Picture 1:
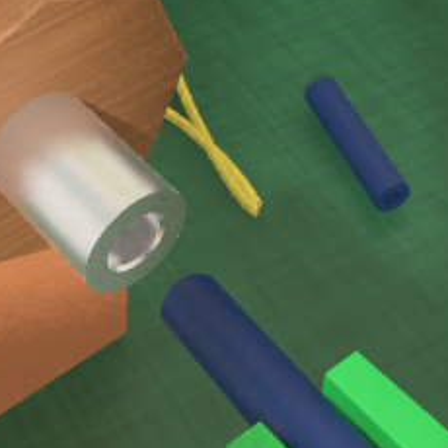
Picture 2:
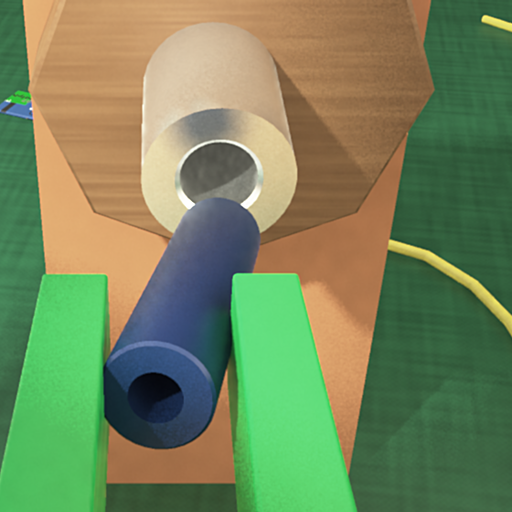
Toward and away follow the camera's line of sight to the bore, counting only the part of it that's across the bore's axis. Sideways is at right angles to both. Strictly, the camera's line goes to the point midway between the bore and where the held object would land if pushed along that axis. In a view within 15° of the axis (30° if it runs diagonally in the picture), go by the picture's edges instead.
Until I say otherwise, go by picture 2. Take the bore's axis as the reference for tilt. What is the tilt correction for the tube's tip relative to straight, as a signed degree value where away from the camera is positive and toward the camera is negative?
-16°
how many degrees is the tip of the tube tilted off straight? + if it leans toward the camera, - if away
-16°
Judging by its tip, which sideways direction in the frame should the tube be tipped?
Left
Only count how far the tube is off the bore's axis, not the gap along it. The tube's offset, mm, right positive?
-0.9 mm
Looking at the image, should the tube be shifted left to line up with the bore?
No
